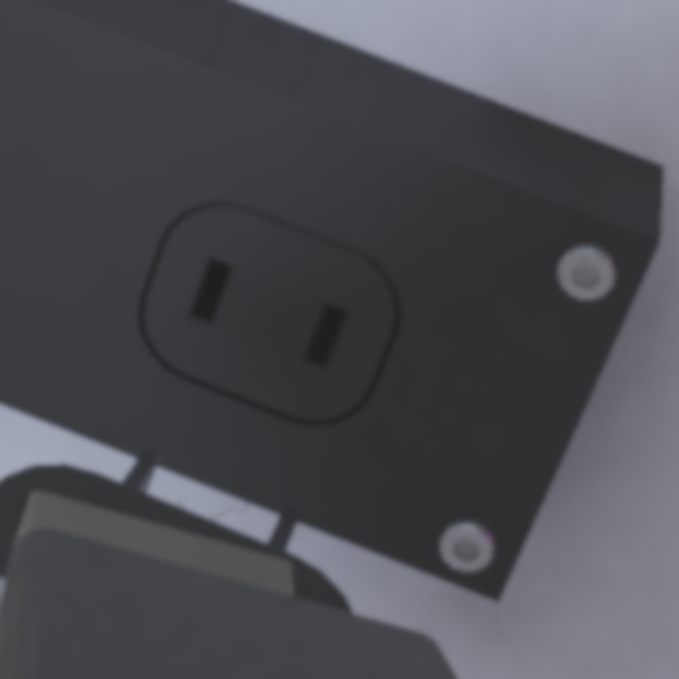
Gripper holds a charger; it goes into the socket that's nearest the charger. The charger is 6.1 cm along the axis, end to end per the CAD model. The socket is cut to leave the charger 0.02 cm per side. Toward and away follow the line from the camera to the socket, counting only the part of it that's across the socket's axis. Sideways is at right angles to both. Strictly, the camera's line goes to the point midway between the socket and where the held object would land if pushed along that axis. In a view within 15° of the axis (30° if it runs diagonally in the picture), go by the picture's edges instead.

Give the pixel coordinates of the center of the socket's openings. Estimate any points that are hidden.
(267, 315)

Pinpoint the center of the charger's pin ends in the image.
(211, 510)

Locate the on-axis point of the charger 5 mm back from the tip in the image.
(198, 533)

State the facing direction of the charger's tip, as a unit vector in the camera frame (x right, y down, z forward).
[0.18, -0.24, 0.96]

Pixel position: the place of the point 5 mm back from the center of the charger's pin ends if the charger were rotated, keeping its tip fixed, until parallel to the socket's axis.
(198, 539)

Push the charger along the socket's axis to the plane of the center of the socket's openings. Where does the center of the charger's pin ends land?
(299, 313)

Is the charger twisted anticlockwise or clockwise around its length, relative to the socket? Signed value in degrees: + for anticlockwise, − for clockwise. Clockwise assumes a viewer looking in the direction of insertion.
0

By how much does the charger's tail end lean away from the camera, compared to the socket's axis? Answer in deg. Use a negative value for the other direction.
-6

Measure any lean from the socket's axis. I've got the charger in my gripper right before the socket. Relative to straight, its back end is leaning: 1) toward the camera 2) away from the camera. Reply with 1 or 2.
1

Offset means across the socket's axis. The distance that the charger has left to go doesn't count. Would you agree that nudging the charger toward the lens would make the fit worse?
Yes

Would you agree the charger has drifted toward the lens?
Yes

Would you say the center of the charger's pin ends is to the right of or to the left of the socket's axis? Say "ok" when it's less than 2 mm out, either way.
right
